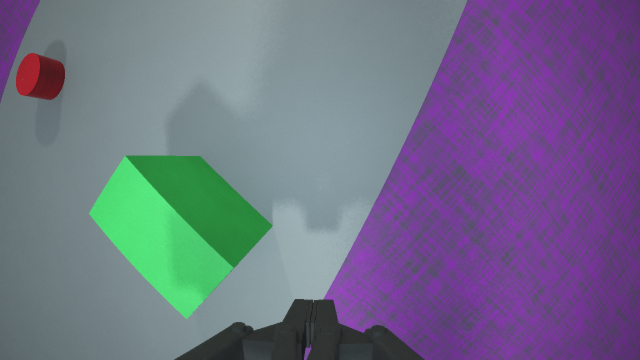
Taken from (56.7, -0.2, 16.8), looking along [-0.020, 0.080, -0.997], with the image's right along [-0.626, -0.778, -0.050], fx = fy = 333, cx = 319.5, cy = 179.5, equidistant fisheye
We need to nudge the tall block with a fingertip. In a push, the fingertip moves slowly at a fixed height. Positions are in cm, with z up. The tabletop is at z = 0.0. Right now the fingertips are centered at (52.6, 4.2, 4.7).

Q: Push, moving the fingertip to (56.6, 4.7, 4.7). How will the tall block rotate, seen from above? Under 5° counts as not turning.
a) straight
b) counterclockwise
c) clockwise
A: b

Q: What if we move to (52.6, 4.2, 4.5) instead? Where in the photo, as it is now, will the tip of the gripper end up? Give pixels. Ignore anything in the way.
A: (314, 308)
